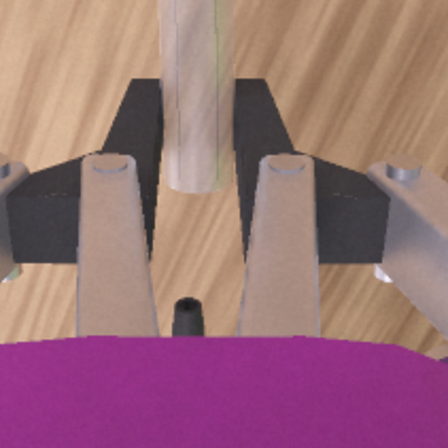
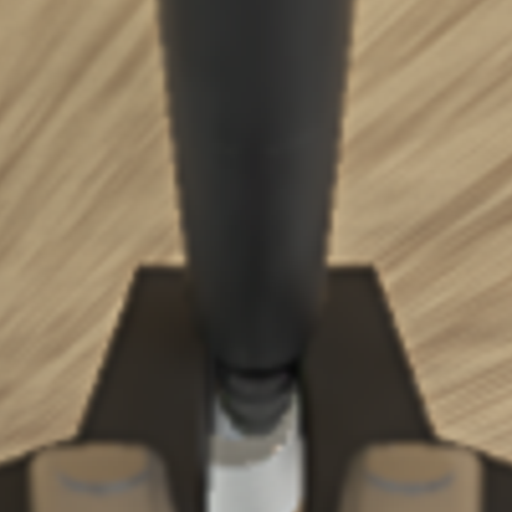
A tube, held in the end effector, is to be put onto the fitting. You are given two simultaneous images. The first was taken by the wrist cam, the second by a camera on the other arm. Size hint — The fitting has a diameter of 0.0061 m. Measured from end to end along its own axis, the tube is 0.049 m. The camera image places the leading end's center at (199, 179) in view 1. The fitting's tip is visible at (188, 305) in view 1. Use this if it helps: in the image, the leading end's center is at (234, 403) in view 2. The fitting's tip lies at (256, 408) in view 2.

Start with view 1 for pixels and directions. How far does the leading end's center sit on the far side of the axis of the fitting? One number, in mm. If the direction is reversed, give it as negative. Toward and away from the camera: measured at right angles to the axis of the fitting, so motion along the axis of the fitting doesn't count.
6.0
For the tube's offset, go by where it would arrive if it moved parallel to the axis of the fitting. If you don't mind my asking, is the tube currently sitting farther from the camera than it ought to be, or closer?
farther
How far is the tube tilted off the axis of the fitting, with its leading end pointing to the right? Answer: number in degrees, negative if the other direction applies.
1.1
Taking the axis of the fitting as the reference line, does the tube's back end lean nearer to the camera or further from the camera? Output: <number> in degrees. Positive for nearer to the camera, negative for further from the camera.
-3.5
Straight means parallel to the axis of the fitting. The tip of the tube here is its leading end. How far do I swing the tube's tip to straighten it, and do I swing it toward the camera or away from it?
3.5°, away from the camera
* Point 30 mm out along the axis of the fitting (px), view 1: (187, 151)
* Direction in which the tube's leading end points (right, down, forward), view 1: [0.01, 0.94, 0.35]
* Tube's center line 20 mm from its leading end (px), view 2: (241, 442)
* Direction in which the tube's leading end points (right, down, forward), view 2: [-0.02, -0.24, -0.97]
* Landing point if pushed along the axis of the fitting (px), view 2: (231, 333)
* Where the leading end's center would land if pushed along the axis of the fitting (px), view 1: (198, 285)
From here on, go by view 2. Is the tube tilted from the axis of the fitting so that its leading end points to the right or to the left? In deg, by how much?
1.2° left
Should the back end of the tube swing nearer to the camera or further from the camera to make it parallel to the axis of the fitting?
Nearer
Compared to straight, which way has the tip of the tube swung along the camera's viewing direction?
Toward the camera
